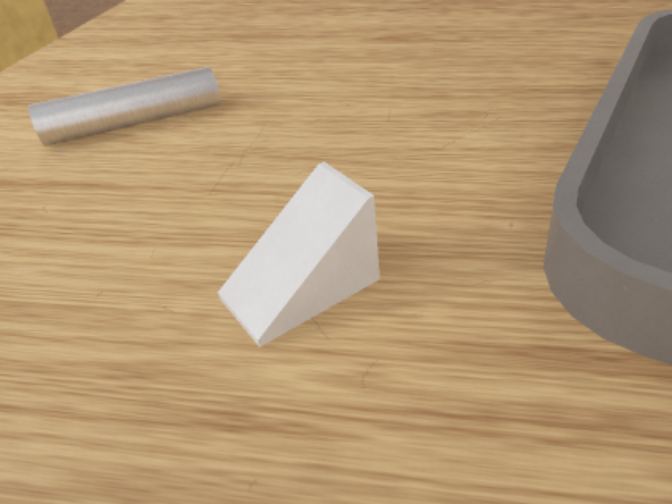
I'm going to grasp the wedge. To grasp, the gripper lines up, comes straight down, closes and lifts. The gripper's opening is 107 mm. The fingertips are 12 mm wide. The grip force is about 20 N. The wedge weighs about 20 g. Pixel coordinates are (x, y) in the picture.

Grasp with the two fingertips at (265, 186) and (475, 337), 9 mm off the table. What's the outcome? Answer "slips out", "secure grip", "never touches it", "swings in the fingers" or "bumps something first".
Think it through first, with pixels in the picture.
Way in: clear.
The fingers overlap it by 24 mm from their tips.
Width at the pads: 27 mm
Once gripped, the pads press on it head-on.
Weight: about 20 g
Center of mass: (312, 253), 14 mm horizontally from the middle of where it's gripped
The pads can hold that.
Answer: secure grip
